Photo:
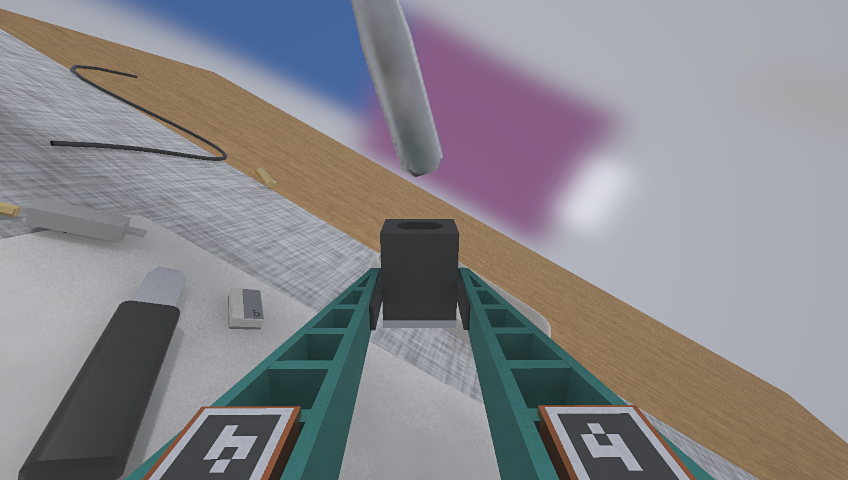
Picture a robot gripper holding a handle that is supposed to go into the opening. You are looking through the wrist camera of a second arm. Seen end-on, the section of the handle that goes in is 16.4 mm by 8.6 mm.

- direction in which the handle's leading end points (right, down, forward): [0.28, 0.85, 0.45]
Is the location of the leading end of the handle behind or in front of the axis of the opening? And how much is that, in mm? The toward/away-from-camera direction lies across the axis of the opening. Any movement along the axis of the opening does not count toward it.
0 mm
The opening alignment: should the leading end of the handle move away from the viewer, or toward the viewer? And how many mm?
0 mm
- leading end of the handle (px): (425, 172)
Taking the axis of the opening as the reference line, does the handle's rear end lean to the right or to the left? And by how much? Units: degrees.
16° left
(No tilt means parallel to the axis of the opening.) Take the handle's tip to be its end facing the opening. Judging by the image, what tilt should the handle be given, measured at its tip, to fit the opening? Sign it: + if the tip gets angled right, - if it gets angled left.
-16°
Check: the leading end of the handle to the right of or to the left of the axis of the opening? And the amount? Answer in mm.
2 mm right
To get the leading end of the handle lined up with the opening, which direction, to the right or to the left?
left
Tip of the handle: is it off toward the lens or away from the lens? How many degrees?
Away from the lens, 11°
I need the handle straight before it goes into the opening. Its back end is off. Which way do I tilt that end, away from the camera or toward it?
Away from the camera.
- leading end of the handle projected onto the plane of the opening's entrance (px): (424, 225)
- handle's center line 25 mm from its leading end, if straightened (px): (425, 101)
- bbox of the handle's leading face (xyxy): [412, 167, 437, 176]
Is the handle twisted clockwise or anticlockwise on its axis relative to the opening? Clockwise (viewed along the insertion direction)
anticlockwise
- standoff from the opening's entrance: 21 mm
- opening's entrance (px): (419, 225)
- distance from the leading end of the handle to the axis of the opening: 2 mm
